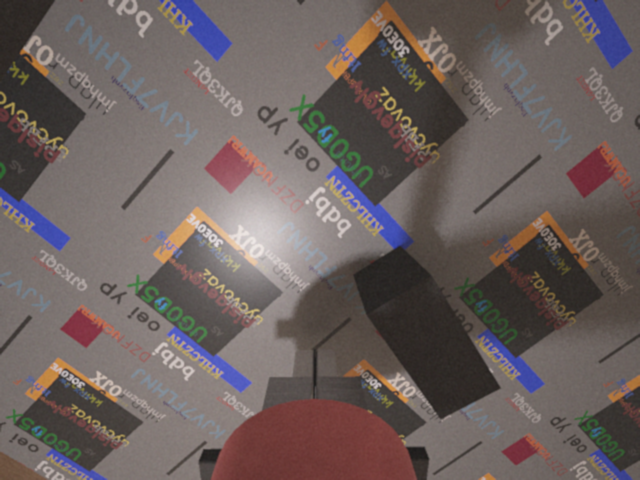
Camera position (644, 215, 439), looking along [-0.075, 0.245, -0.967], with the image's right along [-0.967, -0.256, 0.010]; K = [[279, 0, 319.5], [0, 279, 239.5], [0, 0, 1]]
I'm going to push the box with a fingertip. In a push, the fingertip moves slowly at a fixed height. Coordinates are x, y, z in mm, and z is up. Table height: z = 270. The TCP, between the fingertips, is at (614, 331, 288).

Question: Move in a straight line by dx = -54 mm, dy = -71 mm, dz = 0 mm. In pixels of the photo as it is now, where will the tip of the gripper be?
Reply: (434, 279)

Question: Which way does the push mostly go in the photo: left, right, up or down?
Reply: right

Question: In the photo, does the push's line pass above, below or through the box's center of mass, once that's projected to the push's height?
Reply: Above it

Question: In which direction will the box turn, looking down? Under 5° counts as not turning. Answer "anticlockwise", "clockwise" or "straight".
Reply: clockwise

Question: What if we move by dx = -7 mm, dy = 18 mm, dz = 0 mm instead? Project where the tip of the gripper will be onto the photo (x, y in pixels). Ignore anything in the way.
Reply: (318, 386)

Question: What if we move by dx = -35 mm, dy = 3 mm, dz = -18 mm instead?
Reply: (362, 357)

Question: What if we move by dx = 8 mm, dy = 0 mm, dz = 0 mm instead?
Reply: (303, 358)

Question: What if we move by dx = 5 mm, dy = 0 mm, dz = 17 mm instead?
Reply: (306, 378)
